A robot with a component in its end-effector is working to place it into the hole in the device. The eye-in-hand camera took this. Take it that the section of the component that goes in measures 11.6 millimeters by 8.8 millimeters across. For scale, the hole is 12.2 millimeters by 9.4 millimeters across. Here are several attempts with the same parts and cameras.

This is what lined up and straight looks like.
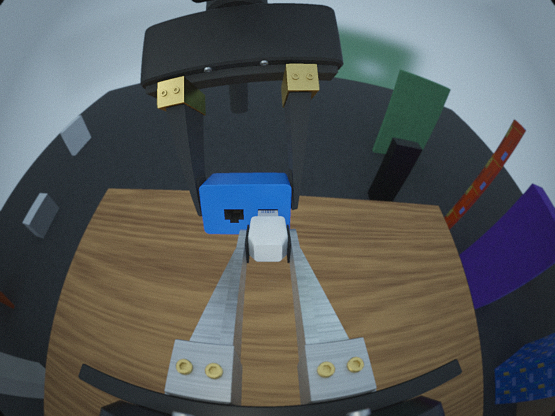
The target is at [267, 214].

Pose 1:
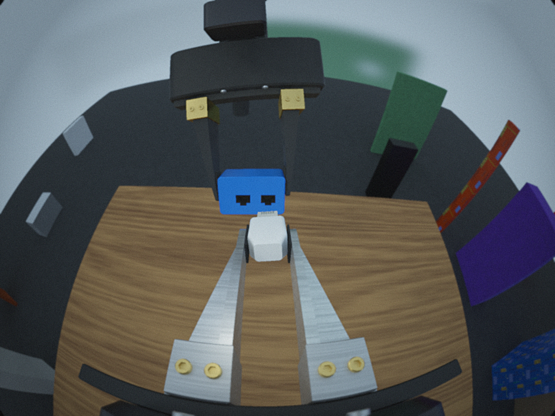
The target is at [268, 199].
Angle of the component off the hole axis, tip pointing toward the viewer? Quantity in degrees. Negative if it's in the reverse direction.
-1.5
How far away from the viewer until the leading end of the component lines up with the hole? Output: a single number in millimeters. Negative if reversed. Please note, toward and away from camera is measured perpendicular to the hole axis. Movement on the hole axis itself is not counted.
6.9
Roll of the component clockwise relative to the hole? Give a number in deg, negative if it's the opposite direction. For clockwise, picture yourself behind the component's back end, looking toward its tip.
-3.9
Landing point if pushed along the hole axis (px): [267, 191]
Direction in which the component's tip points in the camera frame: [-0.04, -0.36, 0.93]

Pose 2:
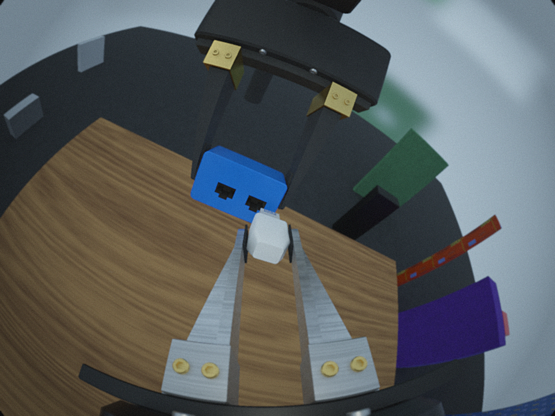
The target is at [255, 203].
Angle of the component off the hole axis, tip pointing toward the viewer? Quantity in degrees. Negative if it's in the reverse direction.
-0.3
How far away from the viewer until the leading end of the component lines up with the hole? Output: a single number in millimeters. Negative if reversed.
-4.3
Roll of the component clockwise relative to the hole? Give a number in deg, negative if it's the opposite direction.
-3.7
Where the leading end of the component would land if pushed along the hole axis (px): [268, 210]
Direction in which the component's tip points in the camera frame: [-0.04, -0.38, 0.92]

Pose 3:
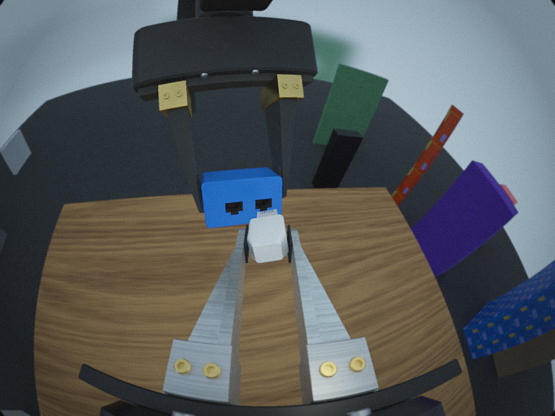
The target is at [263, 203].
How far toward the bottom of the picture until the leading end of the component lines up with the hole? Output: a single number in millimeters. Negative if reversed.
1.5
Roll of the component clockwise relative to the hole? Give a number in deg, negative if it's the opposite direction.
-10.3
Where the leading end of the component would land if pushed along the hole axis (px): [258, 202]
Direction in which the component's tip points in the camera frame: [-0.04, -0.39, 0.92]

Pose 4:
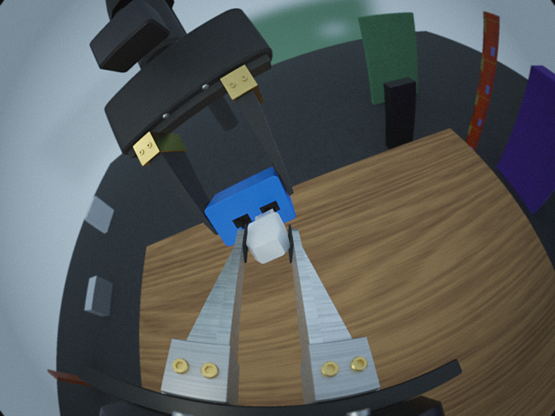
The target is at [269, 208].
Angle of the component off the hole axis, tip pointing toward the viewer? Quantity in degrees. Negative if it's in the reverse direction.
-2.9
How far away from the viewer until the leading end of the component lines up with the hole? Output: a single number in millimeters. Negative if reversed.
-0.3
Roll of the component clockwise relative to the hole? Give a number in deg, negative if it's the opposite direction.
-0.3
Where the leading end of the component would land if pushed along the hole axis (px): [266, 209]
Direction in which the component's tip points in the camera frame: [-0.08, -0.34, 0.94]

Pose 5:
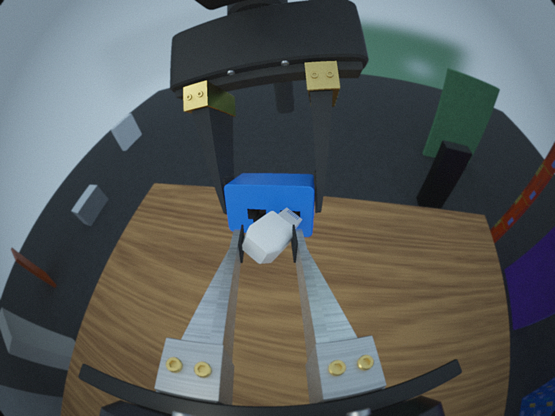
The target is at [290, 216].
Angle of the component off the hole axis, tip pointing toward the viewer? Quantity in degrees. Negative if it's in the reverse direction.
5.0
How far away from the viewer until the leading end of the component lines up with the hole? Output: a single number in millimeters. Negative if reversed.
0.9
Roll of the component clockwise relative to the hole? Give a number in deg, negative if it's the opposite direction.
29.3
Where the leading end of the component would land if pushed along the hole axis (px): [292, 215]
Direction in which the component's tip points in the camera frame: [0.49, -0.35, 0.80]

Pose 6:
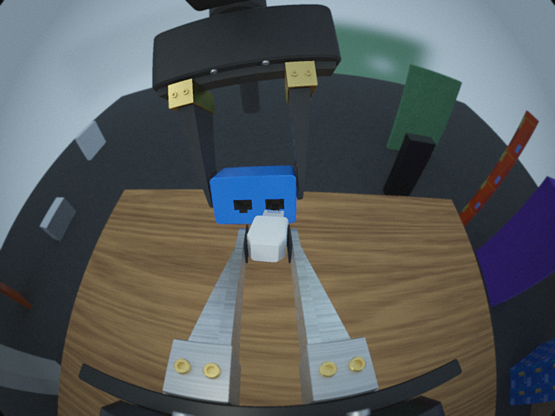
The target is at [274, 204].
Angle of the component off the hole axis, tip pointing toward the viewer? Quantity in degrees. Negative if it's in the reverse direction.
0.4
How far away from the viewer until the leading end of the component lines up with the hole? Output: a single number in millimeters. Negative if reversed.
-2.9
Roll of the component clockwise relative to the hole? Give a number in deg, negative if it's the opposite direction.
2.8
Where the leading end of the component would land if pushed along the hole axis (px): [274, 208]
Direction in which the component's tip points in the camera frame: [0.09, -0.39, 0.92]
